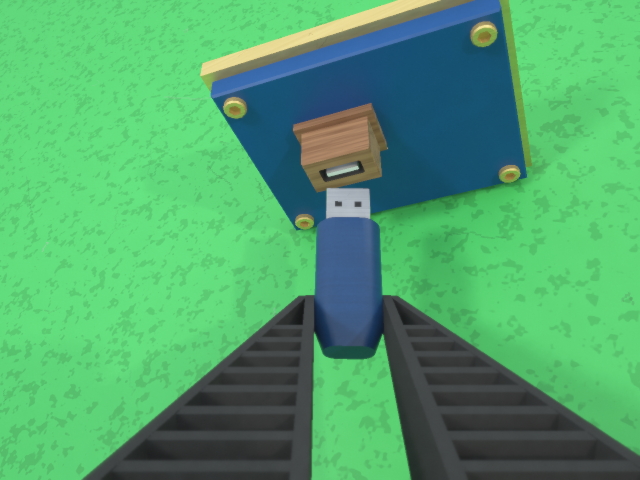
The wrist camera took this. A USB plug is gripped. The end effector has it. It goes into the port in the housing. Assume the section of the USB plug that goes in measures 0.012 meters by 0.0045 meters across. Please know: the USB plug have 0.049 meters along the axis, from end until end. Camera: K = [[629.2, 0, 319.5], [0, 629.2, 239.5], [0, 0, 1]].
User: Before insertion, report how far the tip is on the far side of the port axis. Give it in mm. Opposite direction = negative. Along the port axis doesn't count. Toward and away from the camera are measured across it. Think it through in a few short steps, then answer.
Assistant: Tip at (347, 192), port at (341, 171)
Gap along the axis ≈ 10.0 mm
Pushed straight in, it lands at (346, 167)
Its miss has a component of 4.1 px toward the camera
Scale that way ≈ 2.39 px/mm
Offset = 4.1 / 2.39 = 1.7 mm
Answer: -1.7
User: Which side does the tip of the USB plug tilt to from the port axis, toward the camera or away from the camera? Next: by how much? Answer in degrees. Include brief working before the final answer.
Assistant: If it were straight, the USB plug would be seen about 48° from end-on
It's seen about 51° from end-on
Its rear end leans 51 - 48 = 3° away from the camera, so its tip points toward the camera
Answer: 3° toward
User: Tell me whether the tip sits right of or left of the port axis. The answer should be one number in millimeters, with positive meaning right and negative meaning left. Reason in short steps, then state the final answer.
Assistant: Tip at (347, 192), port at (341, 171)
Gap along the axis ≈ 10.0 mm
Pushed straight in, it lands at (346, 167)
Its miss has a component of 5.2 px right
Scale that way ≈ 3.42 px/mm
Offset = 5.2 / 3.42 = 1.5 mm
Answer: 1.5
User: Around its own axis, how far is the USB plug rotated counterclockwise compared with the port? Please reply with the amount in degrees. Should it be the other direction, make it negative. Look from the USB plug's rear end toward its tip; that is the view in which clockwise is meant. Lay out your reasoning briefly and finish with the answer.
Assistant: Across its tip, its midline runs from (326, 192) to (369, 193)
Matched to the port, that would run from (327, 197) to (368, 188)
So it's rolled about 20° clockwise
Answer: -20
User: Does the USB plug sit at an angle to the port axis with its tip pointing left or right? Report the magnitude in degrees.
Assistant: 1° right
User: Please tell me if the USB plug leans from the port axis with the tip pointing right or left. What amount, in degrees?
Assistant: 1° right
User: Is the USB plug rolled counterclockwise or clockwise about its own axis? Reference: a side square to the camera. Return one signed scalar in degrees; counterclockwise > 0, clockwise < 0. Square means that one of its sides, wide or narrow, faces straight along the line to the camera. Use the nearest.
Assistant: -2
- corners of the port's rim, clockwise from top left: (318, 170), (360, 160), (365, 172), (324, 182)
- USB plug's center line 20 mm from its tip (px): (348, 252)
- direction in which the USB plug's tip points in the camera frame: [0.02, -0.83, 0.56]
